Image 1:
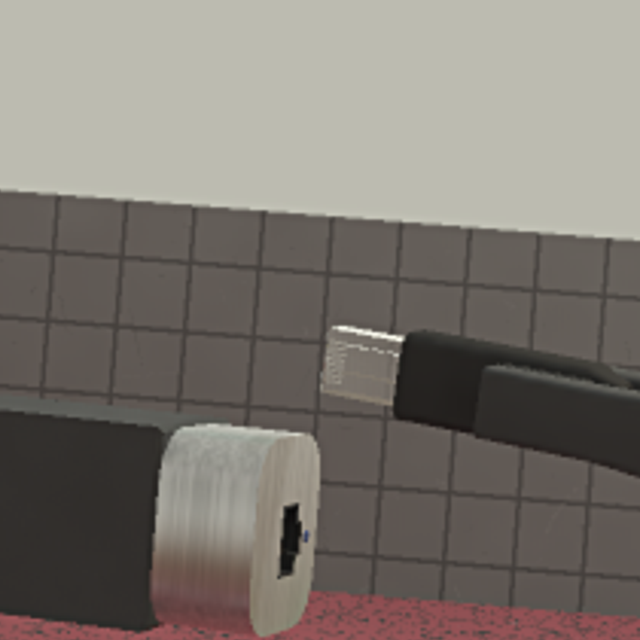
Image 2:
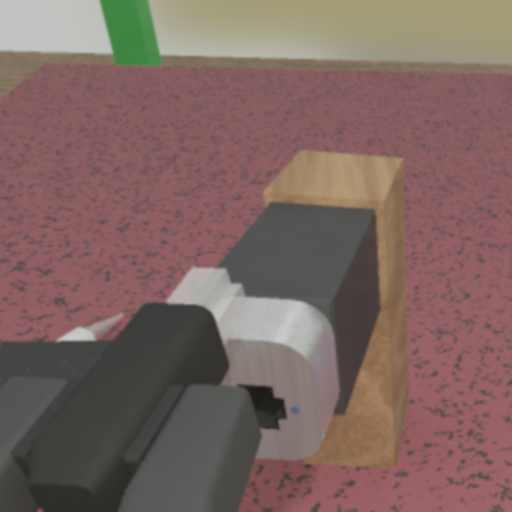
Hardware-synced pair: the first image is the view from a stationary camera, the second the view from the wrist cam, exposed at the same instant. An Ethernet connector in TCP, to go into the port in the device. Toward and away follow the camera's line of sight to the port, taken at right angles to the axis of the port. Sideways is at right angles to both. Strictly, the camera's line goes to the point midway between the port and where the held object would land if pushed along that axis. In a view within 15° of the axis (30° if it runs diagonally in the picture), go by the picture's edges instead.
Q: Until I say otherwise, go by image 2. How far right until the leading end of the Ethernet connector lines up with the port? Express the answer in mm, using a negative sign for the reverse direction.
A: 19.3
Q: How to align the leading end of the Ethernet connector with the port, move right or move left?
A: right
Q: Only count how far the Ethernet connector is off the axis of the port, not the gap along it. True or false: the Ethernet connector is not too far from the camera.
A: True
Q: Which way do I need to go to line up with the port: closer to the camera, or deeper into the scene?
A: Deeper into the scene.
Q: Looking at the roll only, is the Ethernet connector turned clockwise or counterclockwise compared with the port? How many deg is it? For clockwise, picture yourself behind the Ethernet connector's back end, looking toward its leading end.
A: counterclockwise, 2.3 degrees
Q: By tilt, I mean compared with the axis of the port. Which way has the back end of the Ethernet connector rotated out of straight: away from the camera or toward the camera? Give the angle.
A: Away from the camera, 4.8°
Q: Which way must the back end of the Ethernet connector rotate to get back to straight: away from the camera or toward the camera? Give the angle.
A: Toward the camera, 4.8°
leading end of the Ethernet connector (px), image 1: (330, 358)
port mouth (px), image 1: (288, 540)
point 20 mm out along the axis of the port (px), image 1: (393, 553)
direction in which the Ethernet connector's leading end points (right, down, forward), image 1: [-0.93, -0.15, 0.34]
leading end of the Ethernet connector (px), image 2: (217, 292)
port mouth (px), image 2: (259, 407)
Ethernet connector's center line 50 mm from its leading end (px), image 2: (89, 482)
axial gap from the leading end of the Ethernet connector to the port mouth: 5.7 mm
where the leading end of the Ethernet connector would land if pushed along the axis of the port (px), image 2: (227, 279)
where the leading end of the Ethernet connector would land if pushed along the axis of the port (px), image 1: (300, 355)
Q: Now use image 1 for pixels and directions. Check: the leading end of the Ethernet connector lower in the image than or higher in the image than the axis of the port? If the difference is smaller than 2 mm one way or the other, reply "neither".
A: higher
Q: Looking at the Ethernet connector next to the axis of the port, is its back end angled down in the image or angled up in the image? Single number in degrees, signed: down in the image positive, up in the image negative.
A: 5.0
